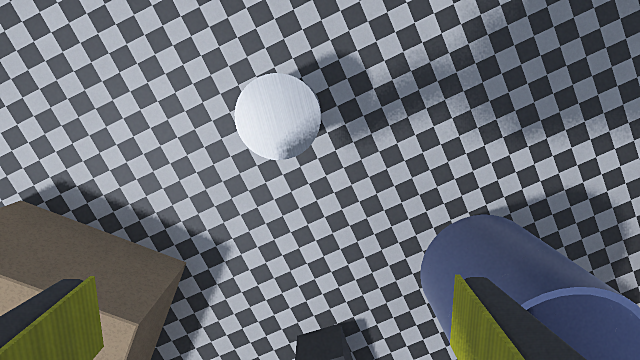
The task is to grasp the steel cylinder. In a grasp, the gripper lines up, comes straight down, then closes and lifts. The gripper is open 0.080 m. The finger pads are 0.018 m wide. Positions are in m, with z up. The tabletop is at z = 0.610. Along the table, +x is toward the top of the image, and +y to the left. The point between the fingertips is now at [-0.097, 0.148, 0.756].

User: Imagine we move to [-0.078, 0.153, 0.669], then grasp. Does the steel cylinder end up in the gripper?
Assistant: No

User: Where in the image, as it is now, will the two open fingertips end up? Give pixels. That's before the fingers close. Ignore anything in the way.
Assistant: [190, 164] and [377, 163]

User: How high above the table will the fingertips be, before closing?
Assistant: 0.059 m

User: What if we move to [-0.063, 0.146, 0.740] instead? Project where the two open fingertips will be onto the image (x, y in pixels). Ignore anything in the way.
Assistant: [129, 154] and [450, 153]

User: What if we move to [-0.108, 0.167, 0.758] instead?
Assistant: [17, 358] and [367, 357]

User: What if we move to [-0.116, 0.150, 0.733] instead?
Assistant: [142, 328] and [416, 327]

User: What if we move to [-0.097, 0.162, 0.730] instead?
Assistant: [99, 264] and [377, 263]

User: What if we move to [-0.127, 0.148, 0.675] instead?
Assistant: [205, 277] and [388, 276]

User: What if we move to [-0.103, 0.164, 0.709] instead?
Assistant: [128, 256] and [360, 254]
